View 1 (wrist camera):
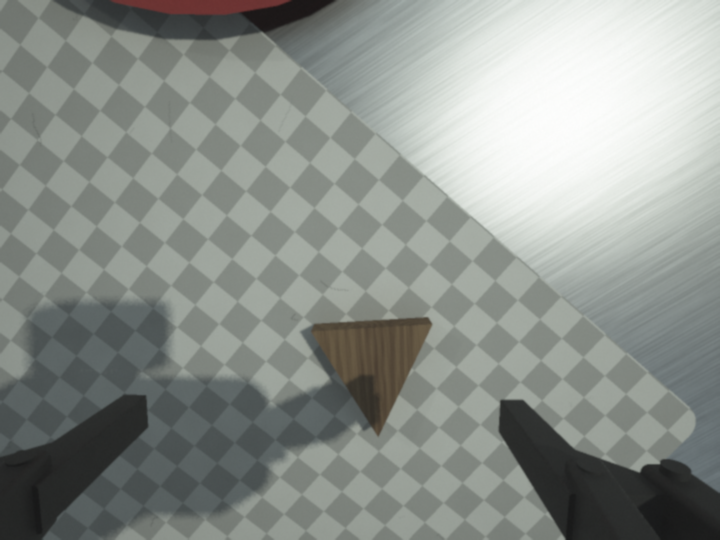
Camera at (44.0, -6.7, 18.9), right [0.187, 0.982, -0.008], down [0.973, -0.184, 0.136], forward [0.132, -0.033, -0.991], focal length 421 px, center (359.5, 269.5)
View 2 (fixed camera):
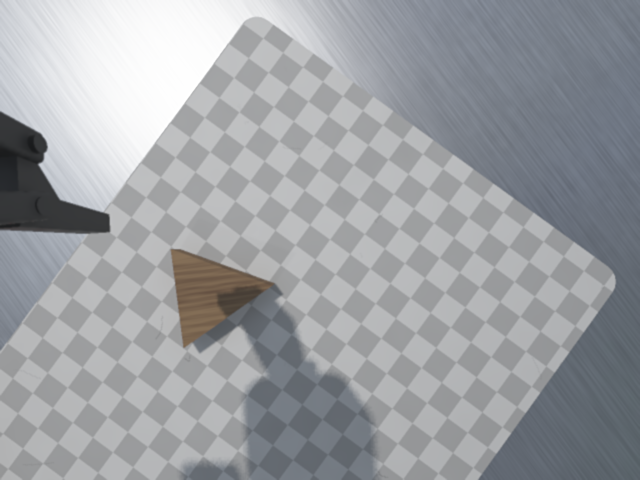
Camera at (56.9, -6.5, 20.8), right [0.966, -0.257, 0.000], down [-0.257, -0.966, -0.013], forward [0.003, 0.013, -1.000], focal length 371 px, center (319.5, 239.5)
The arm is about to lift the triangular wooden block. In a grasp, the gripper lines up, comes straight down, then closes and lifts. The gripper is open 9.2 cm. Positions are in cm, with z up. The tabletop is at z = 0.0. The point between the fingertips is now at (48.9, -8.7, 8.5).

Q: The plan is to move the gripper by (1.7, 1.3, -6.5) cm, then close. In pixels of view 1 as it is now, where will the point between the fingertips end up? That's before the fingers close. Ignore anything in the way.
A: (376, 371)

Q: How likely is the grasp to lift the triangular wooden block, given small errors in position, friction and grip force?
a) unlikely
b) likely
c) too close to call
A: a

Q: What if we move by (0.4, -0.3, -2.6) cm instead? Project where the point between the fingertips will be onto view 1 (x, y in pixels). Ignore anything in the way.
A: (323, 388)

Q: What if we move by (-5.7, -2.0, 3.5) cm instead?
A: (109, 210)
